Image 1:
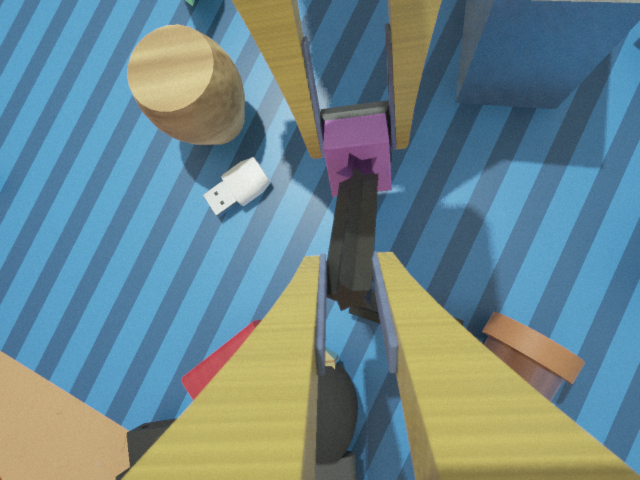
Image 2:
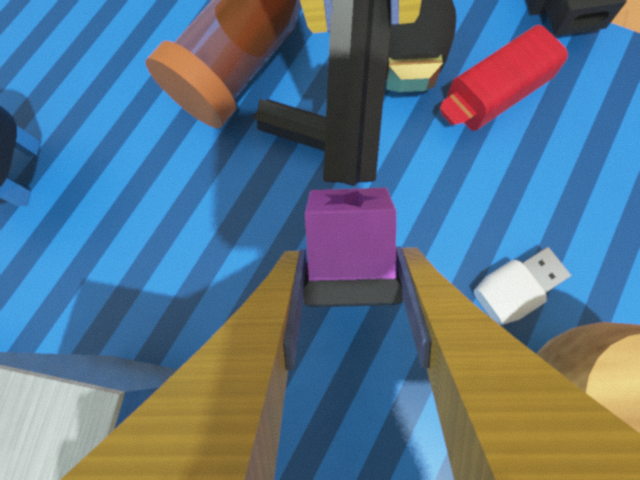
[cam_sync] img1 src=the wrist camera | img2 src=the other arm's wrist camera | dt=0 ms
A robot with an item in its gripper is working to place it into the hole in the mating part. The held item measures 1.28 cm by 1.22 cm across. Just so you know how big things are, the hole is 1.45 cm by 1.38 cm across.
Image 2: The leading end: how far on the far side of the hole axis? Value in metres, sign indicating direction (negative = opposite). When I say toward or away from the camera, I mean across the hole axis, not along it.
+0.0015

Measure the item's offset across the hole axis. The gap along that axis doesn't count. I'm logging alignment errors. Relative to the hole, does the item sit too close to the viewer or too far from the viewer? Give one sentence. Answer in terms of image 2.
It sits too far from the viewer.

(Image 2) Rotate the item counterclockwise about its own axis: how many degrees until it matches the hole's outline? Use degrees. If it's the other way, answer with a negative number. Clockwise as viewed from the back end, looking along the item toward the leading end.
+6

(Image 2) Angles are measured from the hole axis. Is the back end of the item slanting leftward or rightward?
It slants rightward.

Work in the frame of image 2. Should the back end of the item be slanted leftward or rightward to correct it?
It should be slanted leftward.
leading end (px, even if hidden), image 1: (360, 182)
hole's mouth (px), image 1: (358, 170)
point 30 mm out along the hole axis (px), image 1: (361, 237)
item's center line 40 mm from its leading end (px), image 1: (350, 281)
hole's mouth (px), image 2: (349, 198)
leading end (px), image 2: (347, 180)
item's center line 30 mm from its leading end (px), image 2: (357, 41)
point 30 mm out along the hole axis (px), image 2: (346, 63)
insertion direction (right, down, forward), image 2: [0.05, 0.93, 0.37]
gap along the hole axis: 0.0042 m
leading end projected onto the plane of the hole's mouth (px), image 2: (347, 197)
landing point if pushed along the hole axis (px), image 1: (360, 174)

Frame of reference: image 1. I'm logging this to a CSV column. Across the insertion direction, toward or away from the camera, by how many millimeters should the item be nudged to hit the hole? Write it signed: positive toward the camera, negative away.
1.5

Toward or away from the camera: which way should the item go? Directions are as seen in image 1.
Toward the camera
